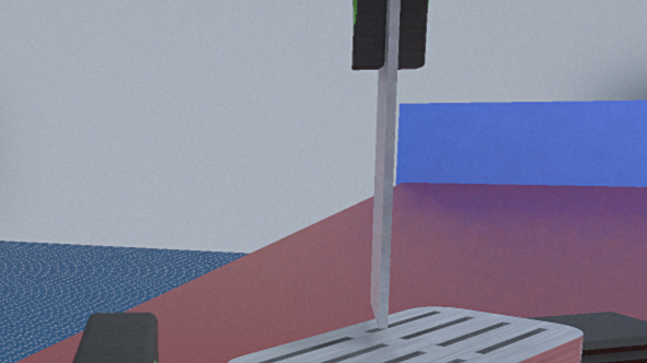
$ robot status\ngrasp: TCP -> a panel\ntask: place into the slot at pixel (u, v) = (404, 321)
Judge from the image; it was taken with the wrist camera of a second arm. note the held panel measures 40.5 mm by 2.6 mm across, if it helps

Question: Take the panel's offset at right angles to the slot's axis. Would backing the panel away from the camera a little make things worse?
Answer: No
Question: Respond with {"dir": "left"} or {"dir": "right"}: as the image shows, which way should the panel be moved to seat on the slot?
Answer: {"dir": "right"}
